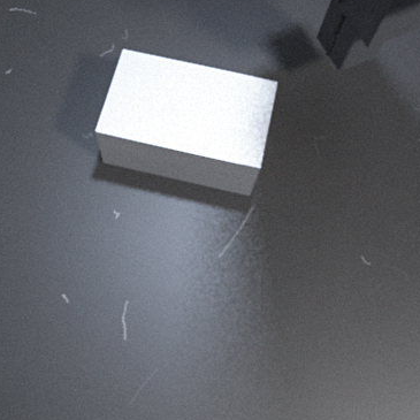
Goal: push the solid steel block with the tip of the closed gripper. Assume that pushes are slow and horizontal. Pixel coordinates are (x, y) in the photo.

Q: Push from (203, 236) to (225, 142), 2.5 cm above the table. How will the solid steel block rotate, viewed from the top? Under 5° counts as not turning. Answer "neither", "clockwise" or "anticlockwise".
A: anticlockwise
